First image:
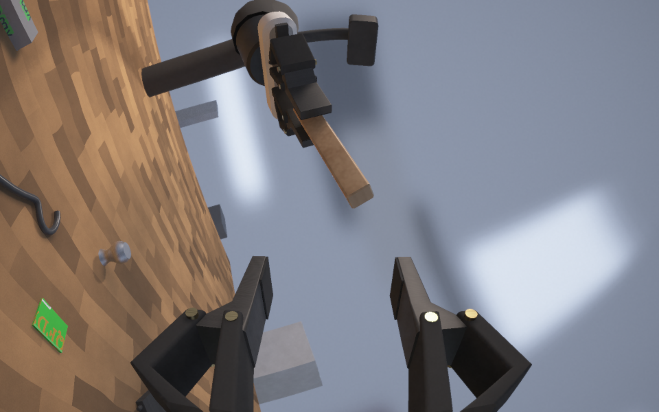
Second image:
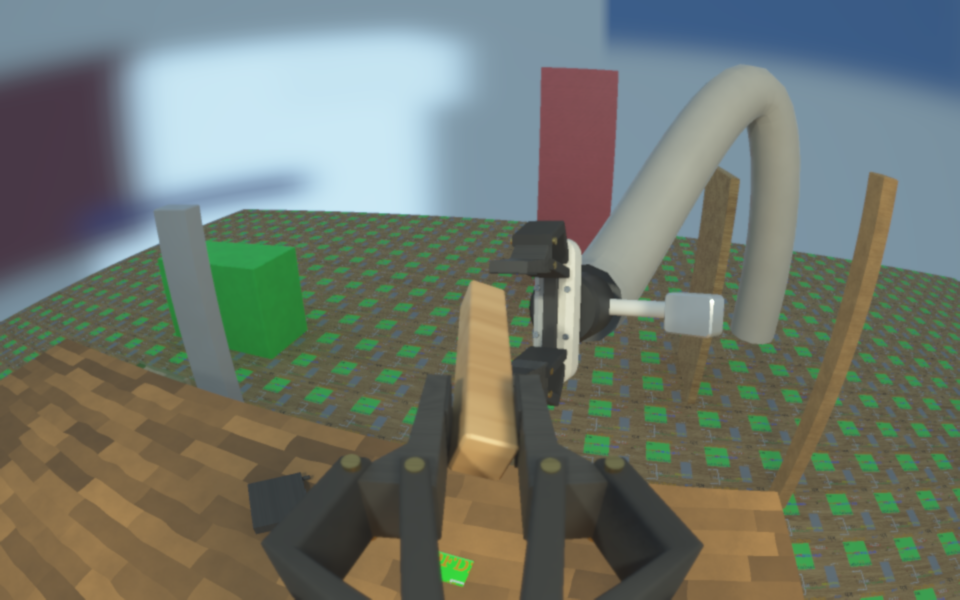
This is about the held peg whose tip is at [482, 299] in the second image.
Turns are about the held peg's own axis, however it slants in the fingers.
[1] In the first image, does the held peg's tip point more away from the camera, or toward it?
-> toward

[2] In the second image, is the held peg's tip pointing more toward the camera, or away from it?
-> away

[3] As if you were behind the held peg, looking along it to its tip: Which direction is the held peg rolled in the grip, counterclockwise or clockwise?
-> clockwise
